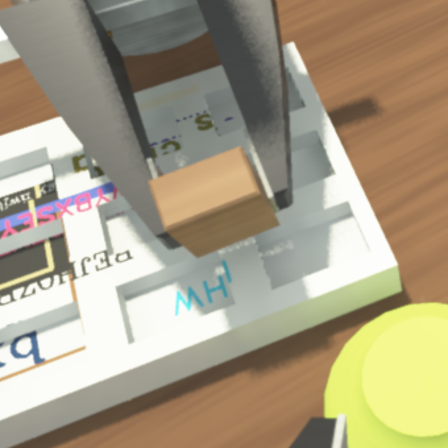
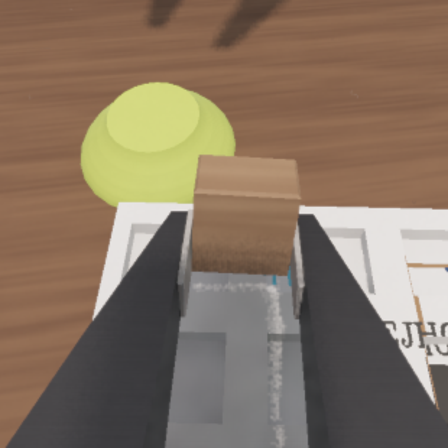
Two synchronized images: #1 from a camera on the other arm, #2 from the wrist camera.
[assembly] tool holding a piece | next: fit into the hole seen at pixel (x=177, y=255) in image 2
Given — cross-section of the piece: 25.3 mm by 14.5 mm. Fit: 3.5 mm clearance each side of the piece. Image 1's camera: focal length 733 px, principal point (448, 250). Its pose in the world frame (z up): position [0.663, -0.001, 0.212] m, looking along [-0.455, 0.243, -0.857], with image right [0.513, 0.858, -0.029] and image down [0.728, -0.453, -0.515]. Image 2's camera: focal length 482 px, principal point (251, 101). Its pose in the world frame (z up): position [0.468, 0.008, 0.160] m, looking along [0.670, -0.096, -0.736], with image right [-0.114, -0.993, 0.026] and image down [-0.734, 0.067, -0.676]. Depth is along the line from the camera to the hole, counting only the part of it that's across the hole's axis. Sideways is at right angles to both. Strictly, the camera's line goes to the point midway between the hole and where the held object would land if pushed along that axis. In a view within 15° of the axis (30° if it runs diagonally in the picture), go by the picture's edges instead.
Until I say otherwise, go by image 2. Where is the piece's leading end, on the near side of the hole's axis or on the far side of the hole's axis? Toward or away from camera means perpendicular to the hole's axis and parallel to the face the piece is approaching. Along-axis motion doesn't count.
Near side
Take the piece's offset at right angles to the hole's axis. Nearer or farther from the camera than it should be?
nearer
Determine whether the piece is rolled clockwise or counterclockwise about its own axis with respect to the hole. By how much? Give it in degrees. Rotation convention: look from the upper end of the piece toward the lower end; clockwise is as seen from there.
0°
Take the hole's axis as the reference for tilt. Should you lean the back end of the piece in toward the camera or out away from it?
toward
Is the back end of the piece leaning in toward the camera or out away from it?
away
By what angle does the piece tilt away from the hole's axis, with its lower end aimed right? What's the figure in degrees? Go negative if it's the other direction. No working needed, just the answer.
-6
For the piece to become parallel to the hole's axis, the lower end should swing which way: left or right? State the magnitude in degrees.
6° right
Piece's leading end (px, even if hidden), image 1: (231, 220)
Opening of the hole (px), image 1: (311, 243)
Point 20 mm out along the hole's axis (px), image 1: (298, 207)
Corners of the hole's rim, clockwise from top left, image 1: (252, 235), (348, 200), (371, 251), (272, 289)
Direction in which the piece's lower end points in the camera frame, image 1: [-0.03, 0.26, 0.96]
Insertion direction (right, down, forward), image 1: [0.03, 0.51, 0.86]
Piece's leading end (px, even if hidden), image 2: (239, 253)
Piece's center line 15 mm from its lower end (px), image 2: (243, 214)
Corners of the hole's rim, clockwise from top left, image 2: (131, 223), (230, 225), (228, 291), (118, 289)
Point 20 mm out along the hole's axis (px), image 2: (171, 224)
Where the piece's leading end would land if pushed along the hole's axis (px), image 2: (239, 277)
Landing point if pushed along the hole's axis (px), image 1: (246, 249)
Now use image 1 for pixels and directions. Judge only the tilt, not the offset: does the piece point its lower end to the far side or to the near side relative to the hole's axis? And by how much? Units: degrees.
16° to the far side
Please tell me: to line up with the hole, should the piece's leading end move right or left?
Right
